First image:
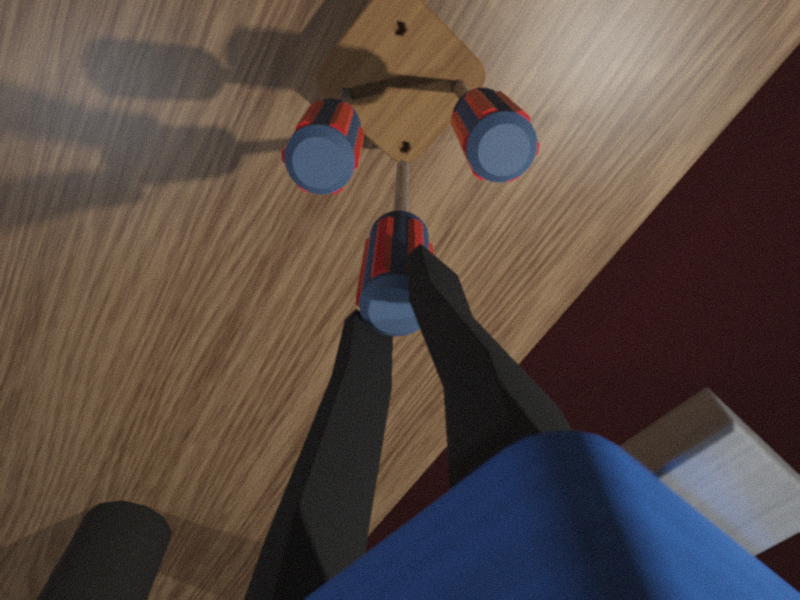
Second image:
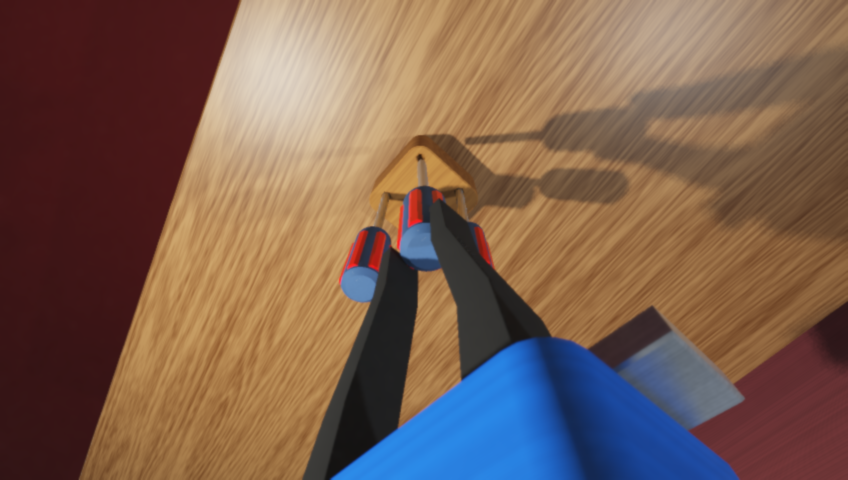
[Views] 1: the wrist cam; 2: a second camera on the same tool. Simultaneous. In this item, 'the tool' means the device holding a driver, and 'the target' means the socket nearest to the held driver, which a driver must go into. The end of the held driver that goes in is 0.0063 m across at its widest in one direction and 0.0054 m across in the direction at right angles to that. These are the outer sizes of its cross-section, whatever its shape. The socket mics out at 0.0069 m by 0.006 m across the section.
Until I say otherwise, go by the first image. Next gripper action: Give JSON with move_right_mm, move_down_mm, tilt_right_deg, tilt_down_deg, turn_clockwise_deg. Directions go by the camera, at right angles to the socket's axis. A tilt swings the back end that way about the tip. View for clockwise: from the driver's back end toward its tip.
{"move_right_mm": 1.4, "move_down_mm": -3.1, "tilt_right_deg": 2, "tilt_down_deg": -2, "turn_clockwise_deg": 0}

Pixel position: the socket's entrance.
(404, 147)

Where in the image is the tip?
(402, 165)

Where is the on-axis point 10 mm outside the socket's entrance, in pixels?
(404, 152)

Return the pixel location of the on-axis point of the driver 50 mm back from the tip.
(401, 202)

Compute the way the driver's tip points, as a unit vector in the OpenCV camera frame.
[0.02, -0.53, 0.85]

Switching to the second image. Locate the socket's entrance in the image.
(420, 158)

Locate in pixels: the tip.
(421, 163)

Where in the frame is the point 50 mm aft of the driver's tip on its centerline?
(423, 185)

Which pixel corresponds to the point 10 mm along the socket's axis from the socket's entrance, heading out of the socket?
(420, 162)

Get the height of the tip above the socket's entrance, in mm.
23.3 mm

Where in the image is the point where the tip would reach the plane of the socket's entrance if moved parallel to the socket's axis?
(422, 154)

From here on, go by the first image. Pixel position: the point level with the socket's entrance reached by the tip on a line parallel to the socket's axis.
(401, 153)

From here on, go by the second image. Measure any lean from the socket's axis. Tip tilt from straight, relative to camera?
3° away from the camera.

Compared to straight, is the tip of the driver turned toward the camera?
No

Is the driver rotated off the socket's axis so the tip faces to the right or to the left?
left

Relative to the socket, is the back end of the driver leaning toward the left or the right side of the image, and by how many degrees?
Toward the right side, 2 degrees
